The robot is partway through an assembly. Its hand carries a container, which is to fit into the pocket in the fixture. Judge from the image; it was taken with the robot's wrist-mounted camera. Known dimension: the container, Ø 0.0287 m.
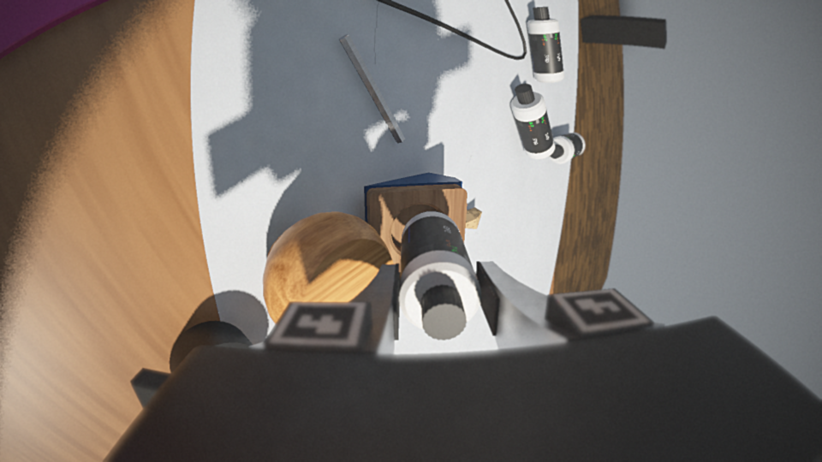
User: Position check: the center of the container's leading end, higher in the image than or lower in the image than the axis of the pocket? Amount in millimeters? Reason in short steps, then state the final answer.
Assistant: Leading end at (430, 238), pocket at (419, 232)
Gap along the axis ≈ 14.7 mm
Pushed straight in, it lands at (422, 228)
Its miss has a component of 3.8 px up in the image
Scale that way ≈ 1.78 px/mm
Offset = 3.8 / 1.78 = 2.1 mm
So: 2.1 mm higher

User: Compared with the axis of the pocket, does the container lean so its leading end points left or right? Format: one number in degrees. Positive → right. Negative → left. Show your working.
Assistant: Leading end at (430, 238)
50 mm back along its center line: (439, 291)
If it were straight, that would be at (470, 286)
The difference has a component of 30.4 px left
At about 2.59 px/mm, that's 30.4 / 2.59 = 11.7 mm
Its back end leans asin(11.7 / 50) = 14° that way, so its leading end points right
So: 14

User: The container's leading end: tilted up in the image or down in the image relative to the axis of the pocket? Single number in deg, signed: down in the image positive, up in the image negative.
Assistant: -1
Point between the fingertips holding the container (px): (438, 278)
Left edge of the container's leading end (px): (405, 238)
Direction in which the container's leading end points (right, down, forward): [-0.01, -0.36, 0.93]
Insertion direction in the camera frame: [-0.25, -0.34, 0.91]
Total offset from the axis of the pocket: 2.6 mm
